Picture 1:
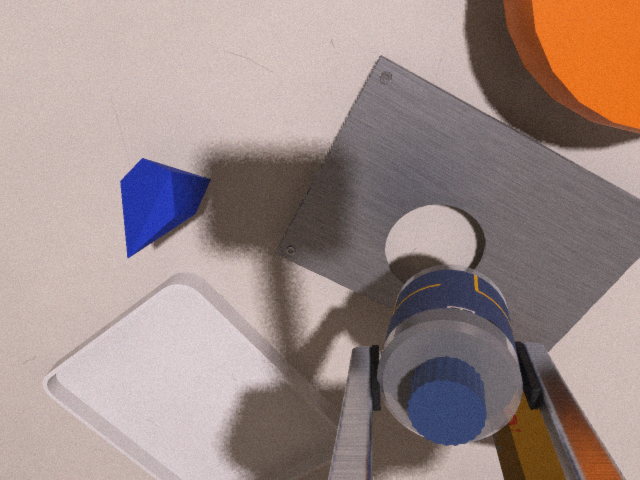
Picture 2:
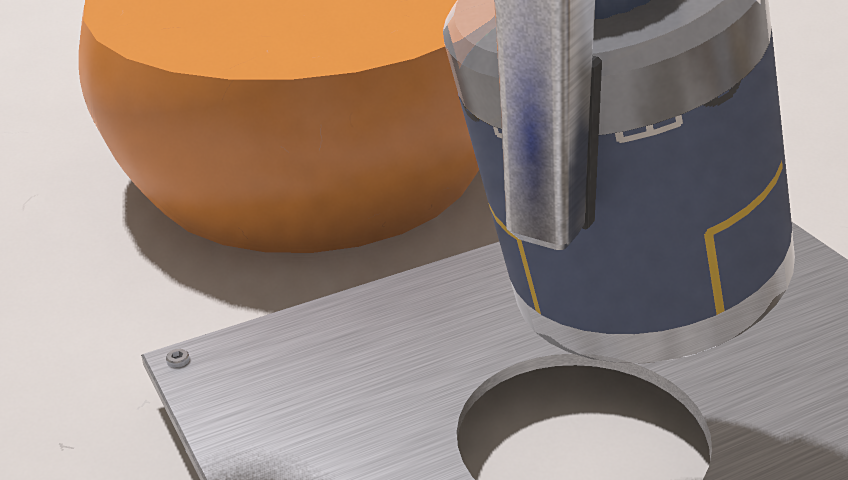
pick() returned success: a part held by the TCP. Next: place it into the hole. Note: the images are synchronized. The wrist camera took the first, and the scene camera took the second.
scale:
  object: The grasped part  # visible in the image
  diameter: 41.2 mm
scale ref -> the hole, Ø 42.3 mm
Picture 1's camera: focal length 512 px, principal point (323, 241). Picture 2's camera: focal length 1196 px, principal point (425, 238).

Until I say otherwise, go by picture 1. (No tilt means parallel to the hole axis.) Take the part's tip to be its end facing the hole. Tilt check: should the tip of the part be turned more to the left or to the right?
left

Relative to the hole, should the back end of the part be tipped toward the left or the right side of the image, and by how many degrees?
Toward the right side, 6 degrees

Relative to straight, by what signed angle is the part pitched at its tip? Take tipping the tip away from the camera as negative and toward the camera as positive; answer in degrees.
-12°

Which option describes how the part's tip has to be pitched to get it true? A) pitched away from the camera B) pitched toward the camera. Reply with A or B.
B

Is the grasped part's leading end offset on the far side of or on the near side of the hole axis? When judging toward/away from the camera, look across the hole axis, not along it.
Far side

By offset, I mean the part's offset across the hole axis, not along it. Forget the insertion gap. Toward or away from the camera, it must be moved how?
Toward the camera
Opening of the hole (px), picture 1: (435, 250)
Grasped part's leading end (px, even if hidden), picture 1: (449, 313)
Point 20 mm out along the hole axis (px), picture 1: (440, 274)
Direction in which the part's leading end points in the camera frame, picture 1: [0.24, -0.31, 0.92]
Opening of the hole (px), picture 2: (582, 433)
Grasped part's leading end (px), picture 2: (652, 277)
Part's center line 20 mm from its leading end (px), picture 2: (631, 168)
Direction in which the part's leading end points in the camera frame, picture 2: [0.25, 0.79, 0.56]
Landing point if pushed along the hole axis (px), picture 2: (637, 444)
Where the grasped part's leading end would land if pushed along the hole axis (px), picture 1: (439, 267)

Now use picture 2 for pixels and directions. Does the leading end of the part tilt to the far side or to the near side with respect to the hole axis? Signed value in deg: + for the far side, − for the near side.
+5

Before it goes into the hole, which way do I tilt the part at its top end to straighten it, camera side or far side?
Far side
